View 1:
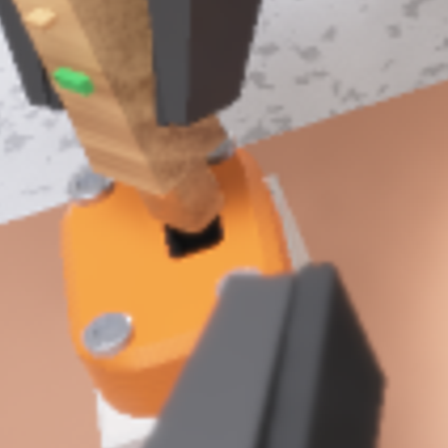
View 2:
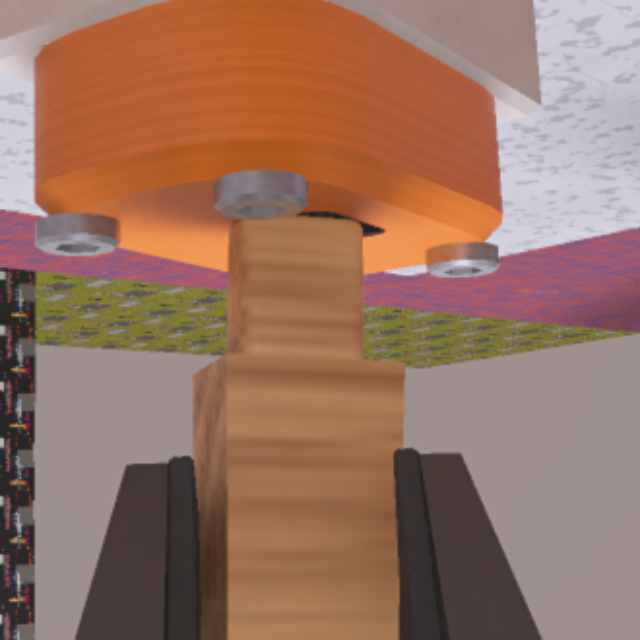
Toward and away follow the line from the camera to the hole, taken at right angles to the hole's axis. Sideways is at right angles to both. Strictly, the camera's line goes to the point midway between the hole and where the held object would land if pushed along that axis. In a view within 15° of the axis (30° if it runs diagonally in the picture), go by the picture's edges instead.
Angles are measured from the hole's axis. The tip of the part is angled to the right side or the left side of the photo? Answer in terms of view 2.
It is angled to the right side.
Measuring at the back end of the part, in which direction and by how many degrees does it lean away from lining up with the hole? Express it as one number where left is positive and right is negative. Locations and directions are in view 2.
+2°
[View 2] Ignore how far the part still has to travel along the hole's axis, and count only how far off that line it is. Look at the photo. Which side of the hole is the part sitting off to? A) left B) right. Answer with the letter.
A
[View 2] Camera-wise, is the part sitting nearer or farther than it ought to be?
nearer
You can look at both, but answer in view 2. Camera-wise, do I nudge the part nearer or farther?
farther
